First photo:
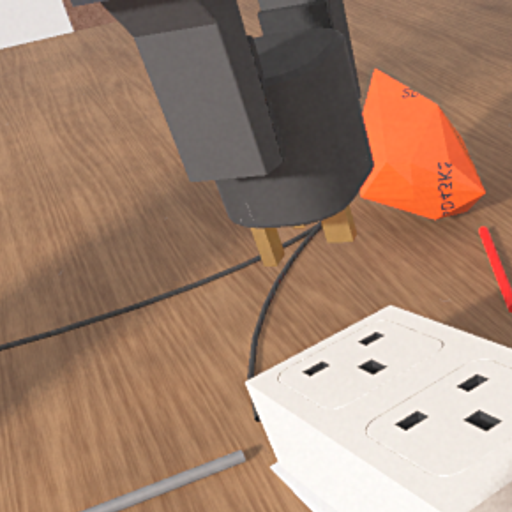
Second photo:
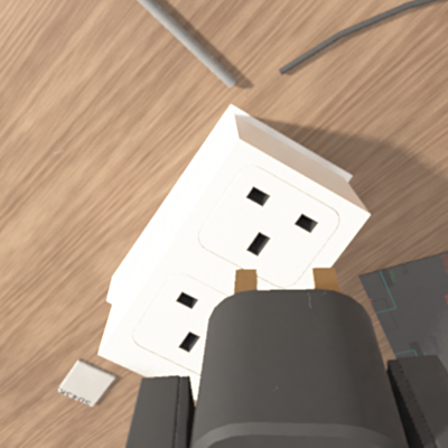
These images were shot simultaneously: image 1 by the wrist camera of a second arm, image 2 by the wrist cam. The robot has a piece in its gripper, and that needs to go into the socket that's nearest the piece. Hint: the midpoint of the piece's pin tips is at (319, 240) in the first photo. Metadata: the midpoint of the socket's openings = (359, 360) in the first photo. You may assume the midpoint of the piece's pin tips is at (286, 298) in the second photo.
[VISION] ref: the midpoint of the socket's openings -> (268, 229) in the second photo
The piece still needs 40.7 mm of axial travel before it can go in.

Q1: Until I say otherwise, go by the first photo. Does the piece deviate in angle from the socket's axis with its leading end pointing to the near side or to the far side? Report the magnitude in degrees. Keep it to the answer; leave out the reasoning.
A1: far side, 8 degrees
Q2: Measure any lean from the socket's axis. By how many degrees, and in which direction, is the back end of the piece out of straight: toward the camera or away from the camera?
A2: 8°, toward the camera
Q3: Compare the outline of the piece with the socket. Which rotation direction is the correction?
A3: Clockwise
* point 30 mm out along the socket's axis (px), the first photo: (331, 274)
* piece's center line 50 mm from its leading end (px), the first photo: (264, 62)
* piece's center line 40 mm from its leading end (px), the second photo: (295, 434)
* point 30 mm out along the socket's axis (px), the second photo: (281, 277)
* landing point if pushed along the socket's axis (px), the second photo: (268, 228)
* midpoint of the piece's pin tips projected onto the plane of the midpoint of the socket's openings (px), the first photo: (358, 361)
